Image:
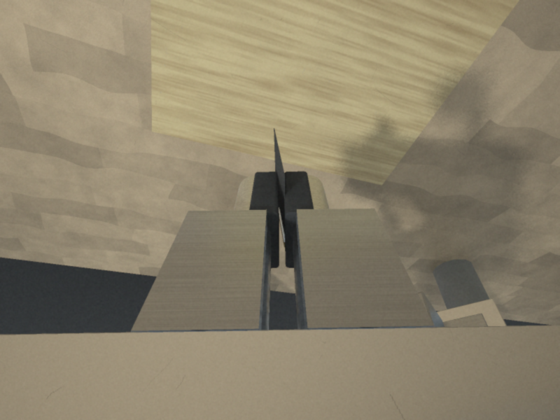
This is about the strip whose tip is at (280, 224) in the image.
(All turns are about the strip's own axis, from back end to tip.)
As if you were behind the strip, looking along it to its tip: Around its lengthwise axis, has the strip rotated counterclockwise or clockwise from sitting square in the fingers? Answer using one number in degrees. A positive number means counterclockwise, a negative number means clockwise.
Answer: 8
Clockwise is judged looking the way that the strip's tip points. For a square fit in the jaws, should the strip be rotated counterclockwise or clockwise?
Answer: Clockwise
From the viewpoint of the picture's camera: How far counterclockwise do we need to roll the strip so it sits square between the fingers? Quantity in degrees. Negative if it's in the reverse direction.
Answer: -8
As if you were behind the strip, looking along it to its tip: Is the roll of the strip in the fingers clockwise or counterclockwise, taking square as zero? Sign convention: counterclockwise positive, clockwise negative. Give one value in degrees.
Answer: 8
